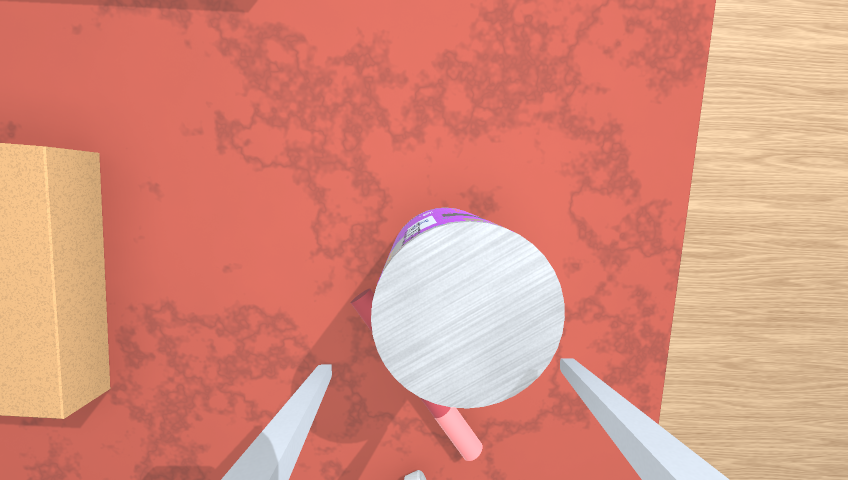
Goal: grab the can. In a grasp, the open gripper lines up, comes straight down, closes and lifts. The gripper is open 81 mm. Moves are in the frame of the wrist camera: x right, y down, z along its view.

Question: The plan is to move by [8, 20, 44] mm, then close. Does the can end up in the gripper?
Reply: No

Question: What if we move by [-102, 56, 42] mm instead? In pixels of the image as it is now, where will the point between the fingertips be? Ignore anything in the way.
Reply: [226, 452]

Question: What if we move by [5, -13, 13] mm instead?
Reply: [457, 321]

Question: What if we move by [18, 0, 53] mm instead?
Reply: [475, 329]

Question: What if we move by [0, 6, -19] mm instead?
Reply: [450, 408]

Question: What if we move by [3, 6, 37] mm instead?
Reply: [447, 349]

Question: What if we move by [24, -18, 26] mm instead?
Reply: [499, 302]
